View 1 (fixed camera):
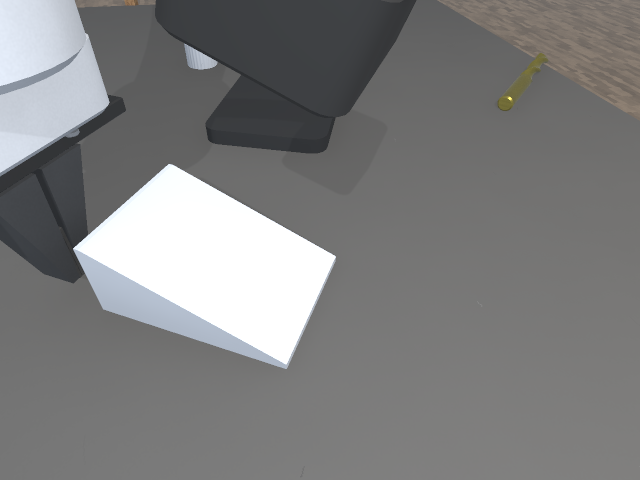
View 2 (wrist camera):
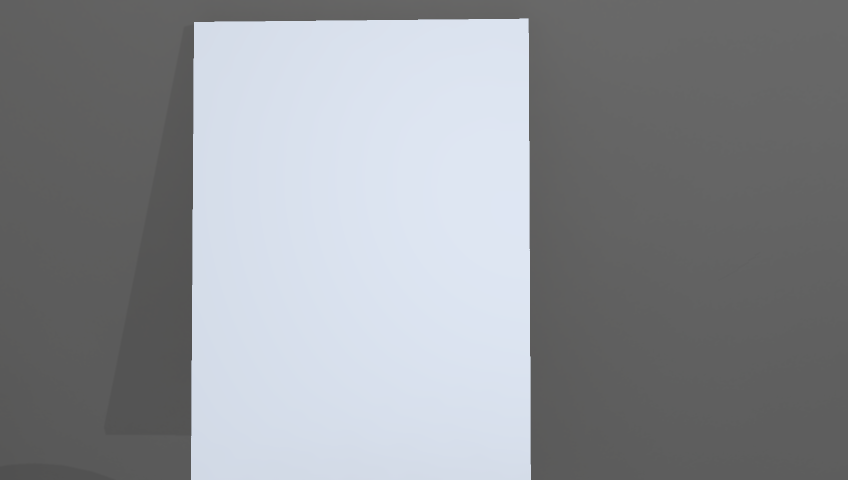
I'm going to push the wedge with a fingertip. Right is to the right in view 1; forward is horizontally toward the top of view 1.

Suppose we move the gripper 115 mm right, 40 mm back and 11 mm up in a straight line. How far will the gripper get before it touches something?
About 10 mm
